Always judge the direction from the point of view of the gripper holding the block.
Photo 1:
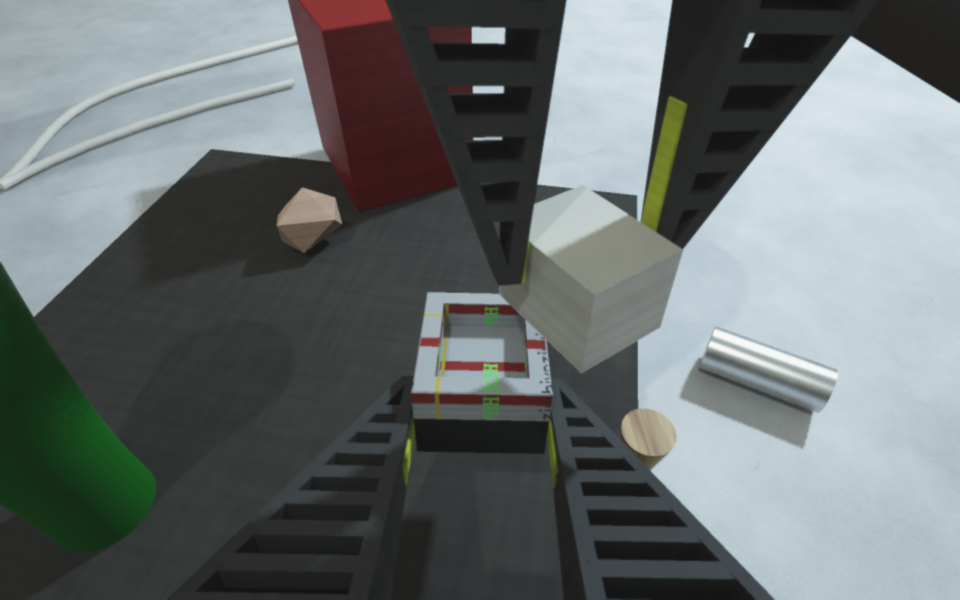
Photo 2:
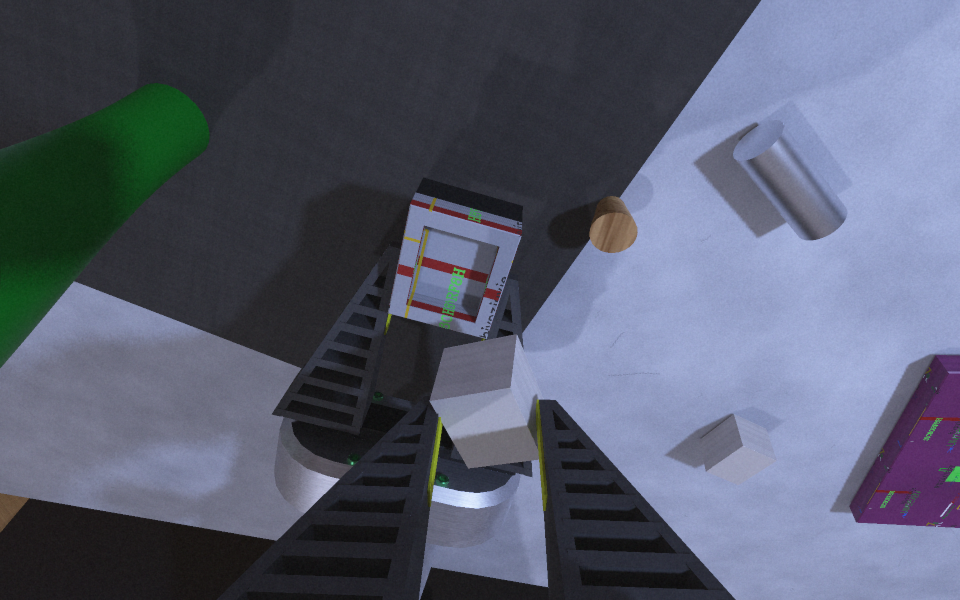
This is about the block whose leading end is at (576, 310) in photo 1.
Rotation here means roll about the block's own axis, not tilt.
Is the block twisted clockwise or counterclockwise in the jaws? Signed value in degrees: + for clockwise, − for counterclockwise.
-21
